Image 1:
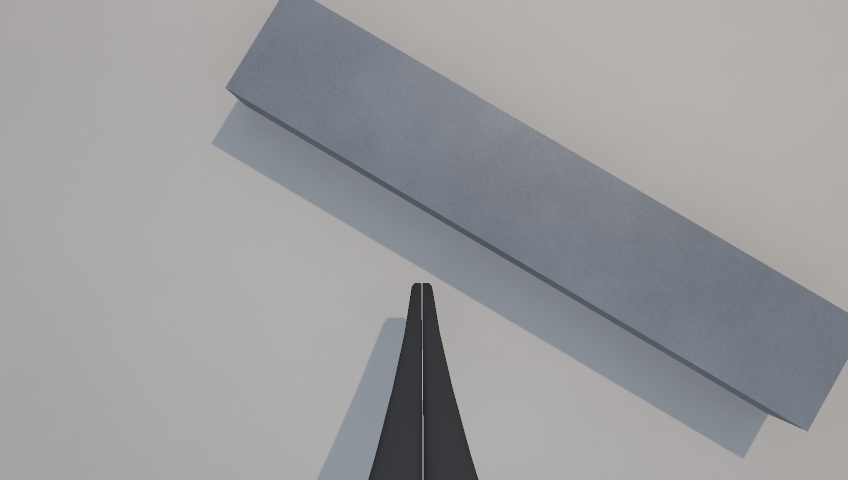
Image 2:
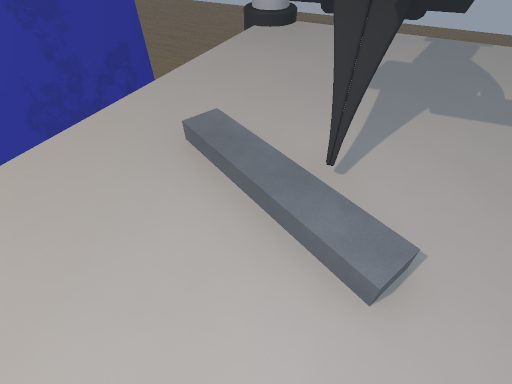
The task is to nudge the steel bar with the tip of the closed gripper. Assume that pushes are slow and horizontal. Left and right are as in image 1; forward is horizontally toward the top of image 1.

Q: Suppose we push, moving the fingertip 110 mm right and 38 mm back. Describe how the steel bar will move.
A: It slides along with almost no turn.

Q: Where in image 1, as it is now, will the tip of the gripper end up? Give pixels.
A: (835, 436)

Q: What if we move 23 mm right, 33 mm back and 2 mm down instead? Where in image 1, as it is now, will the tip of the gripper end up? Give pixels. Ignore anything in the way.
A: (505, 412)

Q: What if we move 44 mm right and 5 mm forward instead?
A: (586, 271)
